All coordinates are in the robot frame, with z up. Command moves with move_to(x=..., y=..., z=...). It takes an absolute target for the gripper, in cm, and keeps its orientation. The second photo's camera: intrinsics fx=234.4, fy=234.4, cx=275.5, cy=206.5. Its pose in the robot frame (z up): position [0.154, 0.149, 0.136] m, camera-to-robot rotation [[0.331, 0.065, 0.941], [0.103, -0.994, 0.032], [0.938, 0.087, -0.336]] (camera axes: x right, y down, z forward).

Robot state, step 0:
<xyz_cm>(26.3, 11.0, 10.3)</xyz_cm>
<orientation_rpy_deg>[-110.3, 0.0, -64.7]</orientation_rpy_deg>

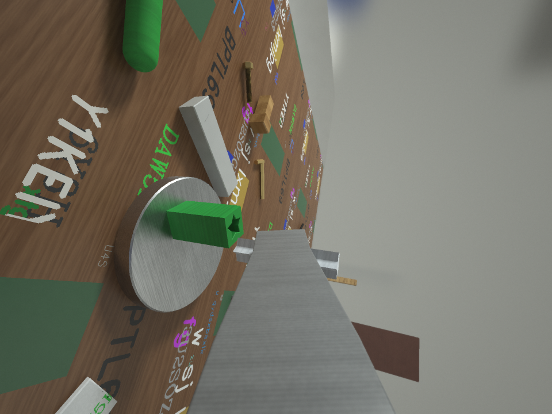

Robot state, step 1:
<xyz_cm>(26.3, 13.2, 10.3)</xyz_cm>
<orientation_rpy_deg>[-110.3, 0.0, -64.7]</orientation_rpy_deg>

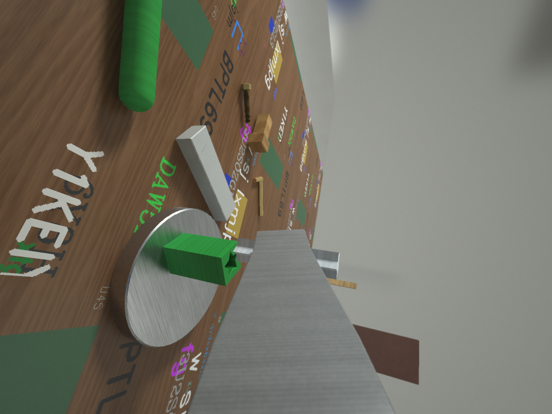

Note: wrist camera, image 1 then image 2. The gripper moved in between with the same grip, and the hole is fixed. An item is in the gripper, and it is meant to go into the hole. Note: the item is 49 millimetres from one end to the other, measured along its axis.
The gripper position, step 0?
(26.3, 11.0, 10.3)
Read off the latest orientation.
[-110.3, 0.0, -64.7]
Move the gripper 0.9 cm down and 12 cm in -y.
move_to(x=26.3, y=1.2, z=9.4)
